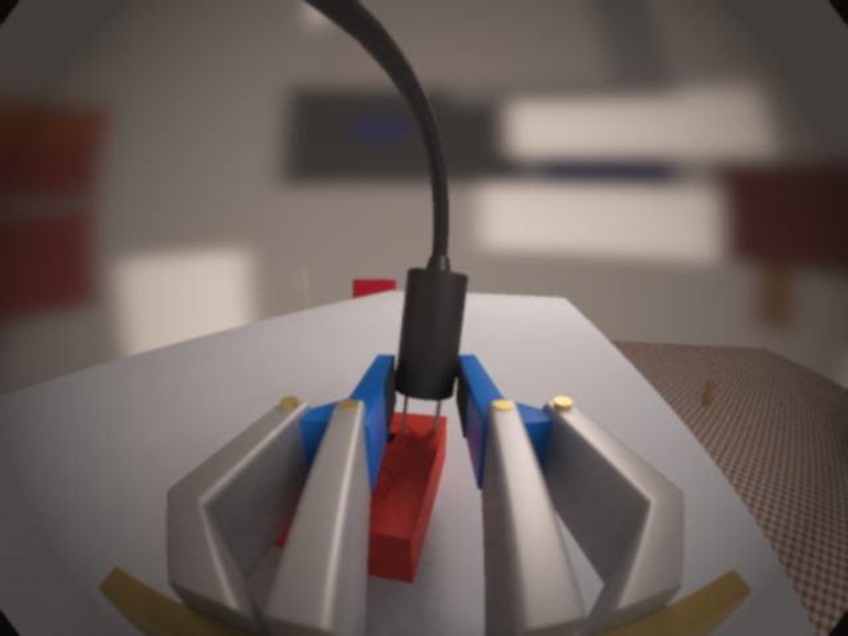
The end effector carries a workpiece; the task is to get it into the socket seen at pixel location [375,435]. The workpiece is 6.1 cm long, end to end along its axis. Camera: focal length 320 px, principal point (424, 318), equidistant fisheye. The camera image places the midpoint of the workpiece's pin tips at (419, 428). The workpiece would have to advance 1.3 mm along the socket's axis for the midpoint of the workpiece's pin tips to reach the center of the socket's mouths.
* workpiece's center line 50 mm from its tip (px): (434, 301)
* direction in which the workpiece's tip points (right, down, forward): [-0.12, 0.99, 0.05]
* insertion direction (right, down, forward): [0.00, 0.98, 0.17]
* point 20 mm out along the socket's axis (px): (372, 388)
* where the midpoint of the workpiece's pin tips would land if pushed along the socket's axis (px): (419, 431)

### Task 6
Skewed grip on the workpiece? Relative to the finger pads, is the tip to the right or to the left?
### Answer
left

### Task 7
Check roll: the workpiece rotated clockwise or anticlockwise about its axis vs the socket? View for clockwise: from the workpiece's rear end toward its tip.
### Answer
anticlockwise

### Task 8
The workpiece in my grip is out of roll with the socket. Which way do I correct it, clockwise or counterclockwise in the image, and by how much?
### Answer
Clockwise, by 10°.

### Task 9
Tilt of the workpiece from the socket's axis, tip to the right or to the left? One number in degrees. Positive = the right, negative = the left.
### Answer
-7

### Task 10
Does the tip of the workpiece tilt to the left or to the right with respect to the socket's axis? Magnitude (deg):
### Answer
left, 7 degrees

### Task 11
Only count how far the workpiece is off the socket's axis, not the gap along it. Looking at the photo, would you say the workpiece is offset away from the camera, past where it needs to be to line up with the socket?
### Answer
Yes

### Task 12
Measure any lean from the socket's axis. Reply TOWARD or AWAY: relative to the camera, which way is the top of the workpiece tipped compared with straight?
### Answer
AWAY

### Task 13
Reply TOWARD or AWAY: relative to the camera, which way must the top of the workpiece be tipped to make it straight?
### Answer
TOWARD
